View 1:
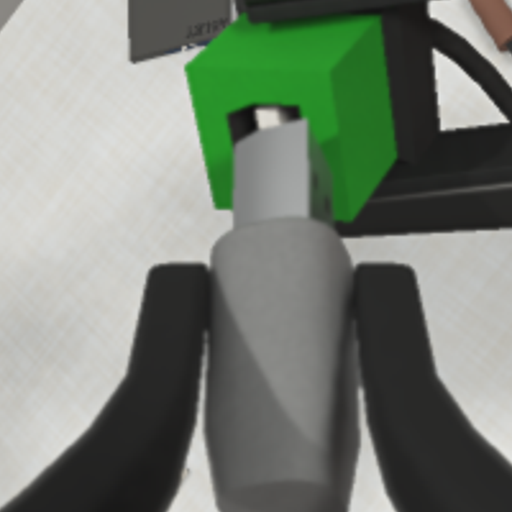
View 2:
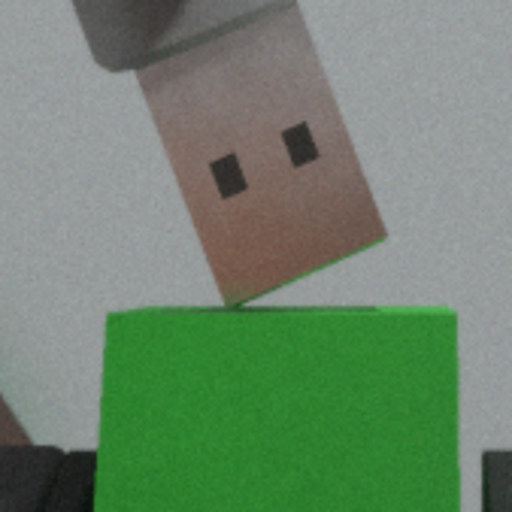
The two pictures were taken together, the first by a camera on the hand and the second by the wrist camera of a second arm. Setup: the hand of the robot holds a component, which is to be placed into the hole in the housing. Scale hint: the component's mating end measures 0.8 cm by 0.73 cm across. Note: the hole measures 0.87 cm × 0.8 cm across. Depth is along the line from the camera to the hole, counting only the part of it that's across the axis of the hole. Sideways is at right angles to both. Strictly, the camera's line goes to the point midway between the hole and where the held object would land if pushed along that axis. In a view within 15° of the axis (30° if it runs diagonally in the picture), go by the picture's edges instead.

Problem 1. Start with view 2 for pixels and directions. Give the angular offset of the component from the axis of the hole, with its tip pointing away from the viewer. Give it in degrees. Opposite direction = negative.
20
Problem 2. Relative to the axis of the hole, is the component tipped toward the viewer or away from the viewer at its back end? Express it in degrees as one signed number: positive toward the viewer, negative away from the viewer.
20
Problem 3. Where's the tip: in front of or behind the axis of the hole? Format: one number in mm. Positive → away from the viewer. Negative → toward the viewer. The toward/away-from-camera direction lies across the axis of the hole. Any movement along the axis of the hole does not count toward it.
-2.8
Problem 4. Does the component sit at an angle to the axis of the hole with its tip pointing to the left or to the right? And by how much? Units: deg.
right, 22°
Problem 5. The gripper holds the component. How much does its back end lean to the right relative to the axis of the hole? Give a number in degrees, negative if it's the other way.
-22
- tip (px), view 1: (282, 153)
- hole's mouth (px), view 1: (268, 144)
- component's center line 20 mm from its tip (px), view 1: (282, 334)
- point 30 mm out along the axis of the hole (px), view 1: (107, 325)
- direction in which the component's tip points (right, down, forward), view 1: [0.00, -0.80, 0.60]
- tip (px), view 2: (302, 251)
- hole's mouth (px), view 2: (291, 308)
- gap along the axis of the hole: 2.6 mm
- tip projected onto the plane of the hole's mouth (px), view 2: (301, 310)
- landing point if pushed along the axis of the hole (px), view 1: (293, 140)
